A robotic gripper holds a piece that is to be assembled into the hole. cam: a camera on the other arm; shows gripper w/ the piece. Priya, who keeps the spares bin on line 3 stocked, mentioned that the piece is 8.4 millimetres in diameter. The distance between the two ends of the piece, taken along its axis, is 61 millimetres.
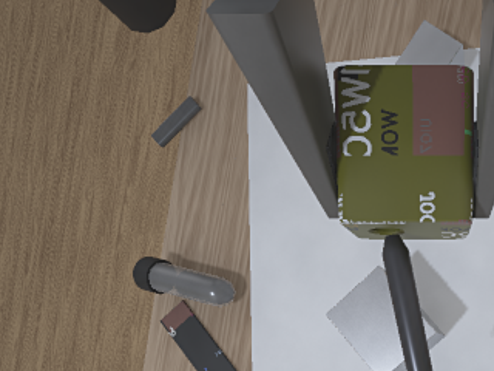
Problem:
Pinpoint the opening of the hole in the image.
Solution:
(387, 231)
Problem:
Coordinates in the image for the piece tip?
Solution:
(391, 235)
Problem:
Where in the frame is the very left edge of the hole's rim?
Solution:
(371, 231)
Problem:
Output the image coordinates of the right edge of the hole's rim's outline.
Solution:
(402, 232)
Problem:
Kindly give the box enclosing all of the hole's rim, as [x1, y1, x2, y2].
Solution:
[371, 228, 402, 234]
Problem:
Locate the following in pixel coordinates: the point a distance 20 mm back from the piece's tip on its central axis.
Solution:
(405, 301)
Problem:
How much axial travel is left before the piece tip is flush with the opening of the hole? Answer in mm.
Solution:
1 mm
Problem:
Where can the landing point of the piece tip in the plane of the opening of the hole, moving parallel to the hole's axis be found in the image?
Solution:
(391, 231)
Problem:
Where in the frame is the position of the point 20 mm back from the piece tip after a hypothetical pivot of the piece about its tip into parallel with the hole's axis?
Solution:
(393, 303)
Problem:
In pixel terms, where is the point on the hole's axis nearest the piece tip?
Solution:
(387, 235)
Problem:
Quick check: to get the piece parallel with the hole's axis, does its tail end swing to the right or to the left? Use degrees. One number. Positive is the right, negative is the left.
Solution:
-11
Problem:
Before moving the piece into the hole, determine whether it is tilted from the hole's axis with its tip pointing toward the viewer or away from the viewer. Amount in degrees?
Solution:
2° toward
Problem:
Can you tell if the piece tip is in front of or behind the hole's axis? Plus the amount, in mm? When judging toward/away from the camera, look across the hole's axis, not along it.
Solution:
Hard to tell from this view: probably between 3 mm in front and 8 mm behind. A closer look or another angle would help.
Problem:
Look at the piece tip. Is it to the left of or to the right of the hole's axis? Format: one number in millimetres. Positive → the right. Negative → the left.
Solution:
1
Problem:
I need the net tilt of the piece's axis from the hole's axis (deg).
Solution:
11
